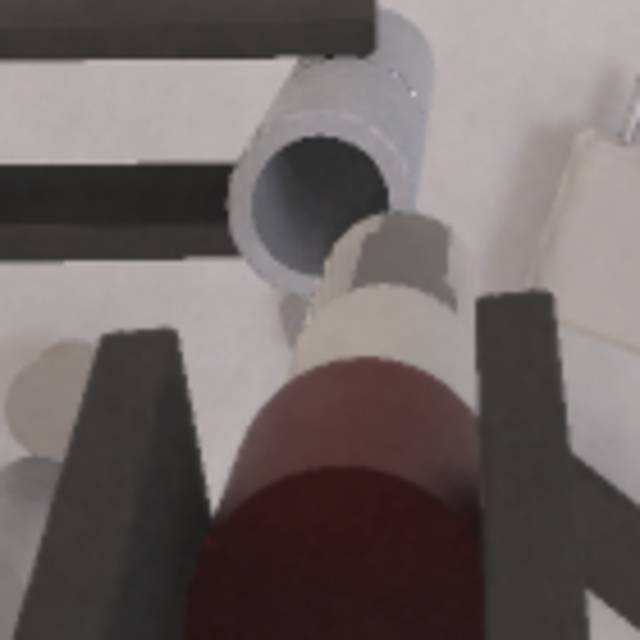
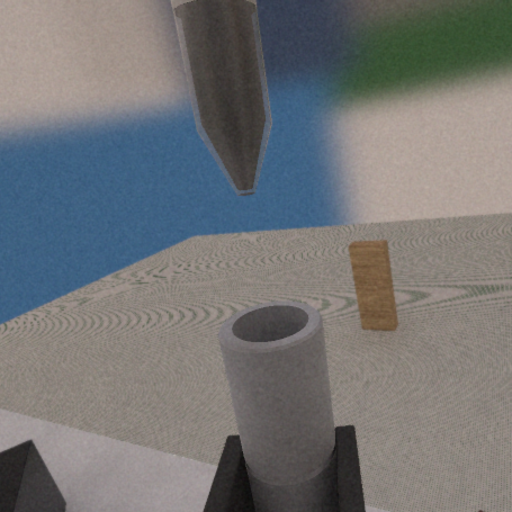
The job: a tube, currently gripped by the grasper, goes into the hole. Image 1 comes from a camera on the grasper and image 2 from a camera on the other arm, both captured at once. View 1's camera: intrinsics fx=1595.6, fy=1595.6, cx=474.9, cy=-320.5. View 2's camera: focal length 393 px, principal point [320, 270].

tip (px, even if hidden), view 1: [408, 248]
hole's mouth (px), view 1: [320, 205]
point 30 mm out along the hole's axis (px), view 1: [272, 337]
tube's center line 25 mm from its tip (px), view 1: [385, 385]
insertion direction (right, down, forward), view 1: [0.01, 0.04, 1.00]
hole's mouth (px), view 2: [270, 322]
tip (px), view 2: [246, 194]
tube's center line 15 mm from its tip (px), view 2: [228, 89]
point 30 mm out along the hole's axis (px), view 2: [236, 110]
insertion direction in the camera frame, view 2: [0.10, 0.93, 0.34]
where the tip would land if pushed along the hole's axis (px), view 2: [263, 300]
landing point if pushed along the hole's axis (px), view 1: [419, 180]

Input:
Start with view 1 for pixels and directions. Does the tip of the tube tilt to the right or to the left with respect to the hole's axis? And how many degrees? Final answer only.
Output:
0°

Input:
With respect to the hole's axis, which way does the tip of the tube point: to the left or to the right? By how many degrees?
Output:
0°

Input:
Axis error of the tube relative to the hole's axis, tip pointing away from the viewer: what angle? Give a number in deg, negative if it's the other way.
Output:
0

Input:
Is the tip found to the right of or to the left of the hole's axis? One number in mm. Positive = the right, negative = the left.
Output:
8

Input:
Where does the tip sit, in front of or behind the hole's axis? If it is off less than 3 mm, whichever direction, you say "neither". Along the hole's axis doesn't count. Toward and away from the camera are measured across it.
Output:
in front

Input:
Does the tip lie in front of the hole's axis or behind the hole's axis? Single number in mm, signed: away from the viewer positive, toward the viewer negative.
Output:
-4
